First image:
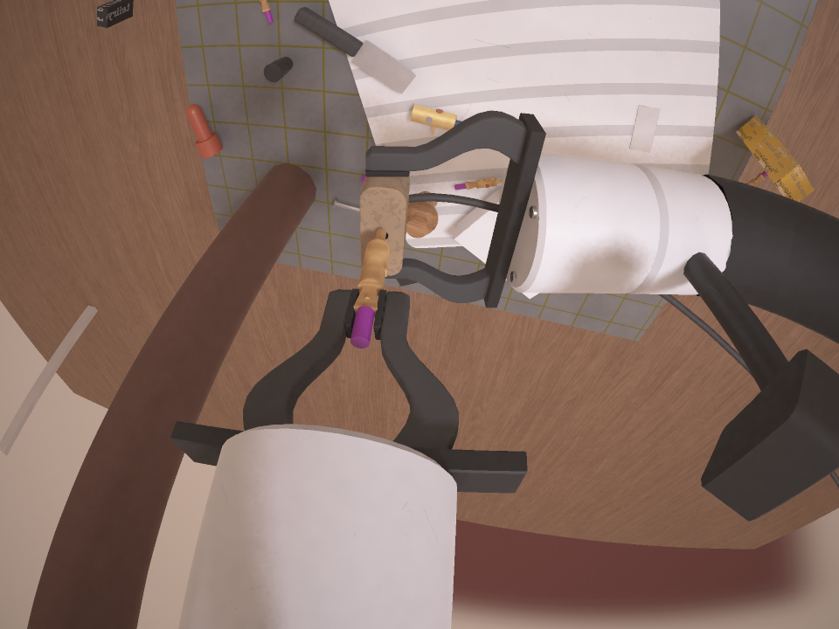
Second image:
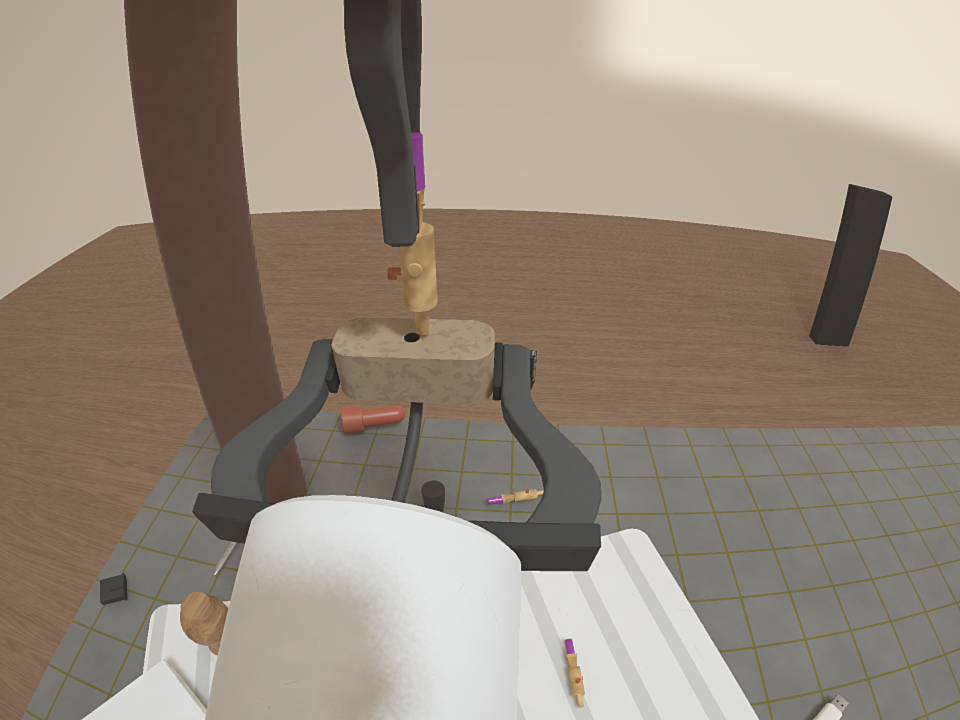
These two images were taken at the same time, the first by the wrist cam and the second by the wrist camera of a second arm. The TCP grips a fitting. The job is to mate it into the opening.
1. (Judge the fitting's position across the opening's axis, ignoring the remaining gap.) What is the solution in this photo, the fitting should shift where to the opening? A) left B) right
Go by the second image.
A
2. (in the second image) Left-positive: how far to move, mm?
3.2 mm
